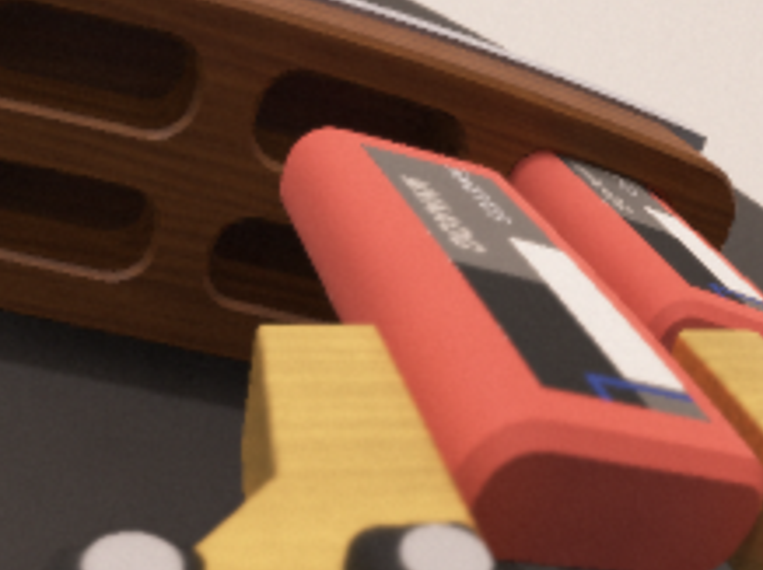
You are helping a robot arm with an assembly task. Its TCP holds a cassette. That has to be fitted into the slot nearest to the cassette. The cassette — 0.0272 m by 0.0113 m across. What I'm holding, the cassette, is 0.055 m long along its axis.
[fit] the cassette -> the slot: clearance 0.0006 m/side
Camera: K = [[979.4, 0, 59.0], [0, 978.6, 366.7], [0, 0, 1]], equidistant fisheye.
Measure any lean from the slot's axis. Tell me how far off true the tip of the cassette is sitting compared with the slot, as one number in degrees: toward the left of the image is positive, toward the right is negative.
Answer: 2°
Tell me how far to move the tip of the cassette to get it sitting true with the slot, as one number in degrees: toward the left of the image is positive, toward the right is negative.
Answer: -2°
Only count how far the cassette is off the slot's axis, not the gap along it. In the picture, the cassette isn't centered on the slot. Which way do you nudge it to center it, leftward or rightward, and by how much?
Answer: Rightward, 1 mm
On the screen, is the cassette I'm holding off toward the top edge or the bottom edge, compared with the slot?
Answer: top
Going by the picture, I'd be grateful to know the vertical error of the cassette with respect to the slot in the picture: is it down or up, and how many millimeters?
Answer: Up, 1 mm
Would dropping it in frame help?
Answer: Yes
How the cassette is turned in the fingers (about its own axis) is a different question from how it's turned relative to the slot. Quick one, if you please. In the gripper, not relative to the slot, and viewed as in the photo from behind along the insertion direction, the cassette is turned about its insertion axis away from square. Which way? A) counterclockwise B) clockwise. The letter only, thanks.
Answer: B
